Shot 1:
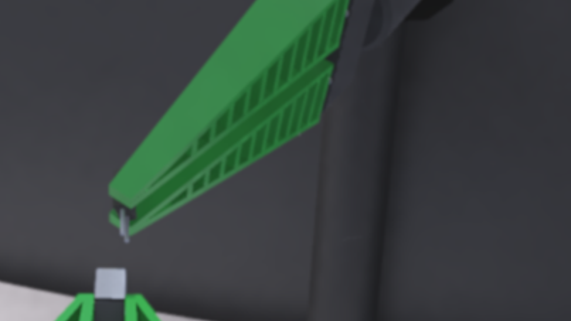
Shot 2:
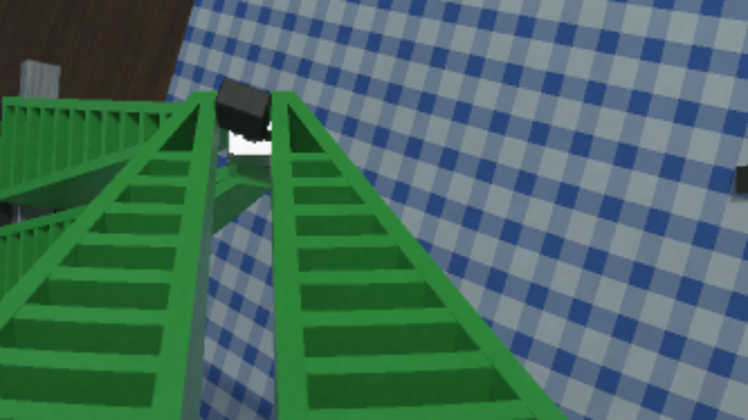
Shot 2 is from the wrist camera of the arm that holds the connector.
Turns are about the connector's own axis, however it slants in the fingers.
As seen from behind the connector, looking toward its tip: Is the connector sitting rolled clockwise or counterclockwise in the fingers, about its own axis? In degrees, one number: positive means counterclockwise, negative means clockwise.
-20

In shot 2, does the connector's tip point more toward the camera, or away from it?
Away
